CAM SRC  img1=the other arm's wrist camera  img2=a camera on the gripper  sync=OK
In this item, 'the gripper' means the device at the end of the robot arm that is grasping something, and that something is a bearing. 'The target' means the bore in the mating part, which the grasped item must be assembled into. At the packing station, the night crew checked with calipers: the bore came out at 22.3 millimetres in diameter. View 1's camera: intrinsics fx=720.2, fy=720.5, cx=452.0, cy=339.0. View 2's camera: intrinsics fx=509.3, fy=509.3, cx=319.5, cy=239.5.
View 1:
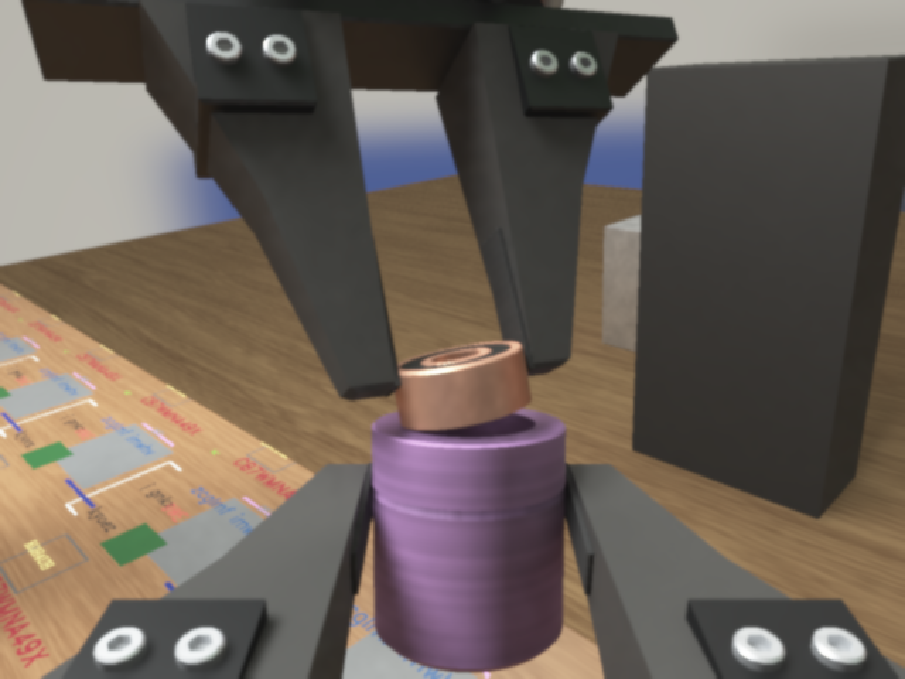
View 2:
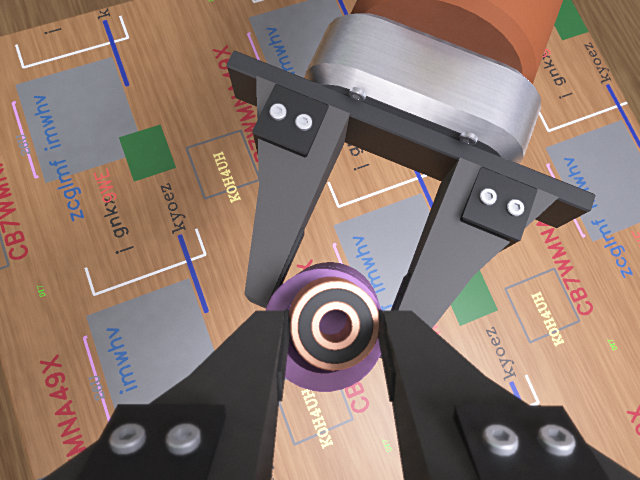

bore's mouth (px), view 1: (468, 422)
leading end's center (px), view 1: (465, 409)
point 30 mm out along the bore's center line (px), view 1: (469, 241)
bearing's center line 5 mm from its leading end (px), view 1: (460, 379)
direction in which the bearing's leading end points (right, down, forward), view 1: [0.19, 0.97, 0.13]
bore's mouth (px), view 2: (323, 330)
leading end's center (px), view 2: (330, 318)
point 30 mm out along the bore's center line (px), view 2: (313, 358)
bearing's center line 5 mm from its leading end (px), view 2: (333, 322)
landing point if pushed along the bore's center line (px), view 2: (331, 316)
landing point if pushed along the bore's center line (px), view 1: (465, 427)

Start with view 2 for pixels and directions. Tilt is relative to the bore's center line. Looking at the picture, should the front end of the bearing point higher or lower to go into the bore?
lower

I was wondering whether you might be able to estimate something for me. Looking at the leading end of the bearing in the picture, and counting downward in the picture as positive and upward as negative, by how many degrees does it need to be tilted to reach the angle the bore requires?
+2°

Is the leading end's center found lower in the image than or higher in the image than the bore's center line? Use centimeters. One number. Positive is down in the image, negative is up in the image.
-0.38

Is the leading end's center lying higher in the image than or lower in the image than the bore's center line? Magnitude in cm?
0.38 cm higher

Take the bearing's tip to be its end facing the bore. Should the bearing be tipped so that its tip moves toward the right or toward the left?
Its tip should move toward the right.

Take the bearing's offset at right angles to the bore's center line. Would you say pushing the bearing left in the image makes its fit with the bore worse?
No

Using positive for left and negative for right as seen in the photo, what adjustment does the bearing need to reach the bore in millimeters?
+2.2 mm

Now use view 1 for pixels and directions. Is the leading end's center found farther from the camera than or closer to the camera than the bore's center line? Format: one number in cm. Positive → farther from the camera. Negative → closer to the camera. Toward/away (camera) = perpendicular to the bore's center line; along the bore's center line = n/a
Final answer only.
-0.43

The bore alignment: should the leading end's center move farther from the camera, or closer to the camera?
farther
